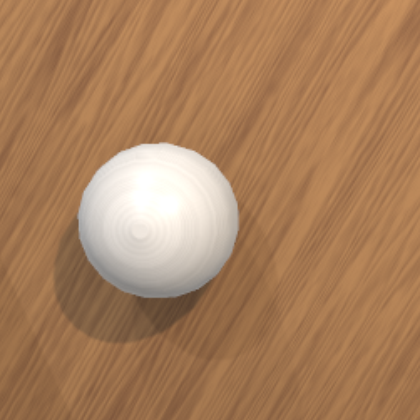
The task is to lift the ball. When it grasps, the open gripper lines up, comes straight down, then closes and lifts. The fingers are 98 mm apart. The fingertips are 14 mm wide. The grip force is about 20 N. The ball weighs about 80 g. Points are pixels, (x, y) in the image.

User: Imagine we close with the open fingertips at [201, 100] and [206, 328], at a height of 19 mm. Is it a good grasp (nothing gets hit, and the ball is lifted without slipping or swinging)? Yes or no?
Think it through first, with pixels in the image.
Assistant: Way in: clear.
The fingers overlap it by 44 mm from their tips.
Width at the pads: 60 mm
Once gripped, the pads press on it about 20° from head-on.
Weight: about 80 g
Center of mass: [160, 220], 15 mm horizontally from the middle of where it's gripped
The pads can hold that.
Answer: Yes
